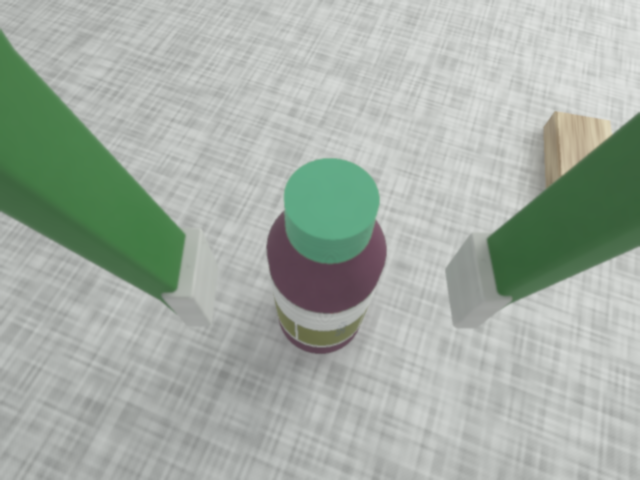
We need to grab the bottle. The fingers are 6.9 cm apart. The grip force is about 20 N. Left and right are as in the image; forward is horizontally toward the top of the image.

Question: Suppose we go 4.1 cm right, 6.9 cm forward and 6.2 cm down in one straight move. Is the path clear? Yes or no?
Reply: No
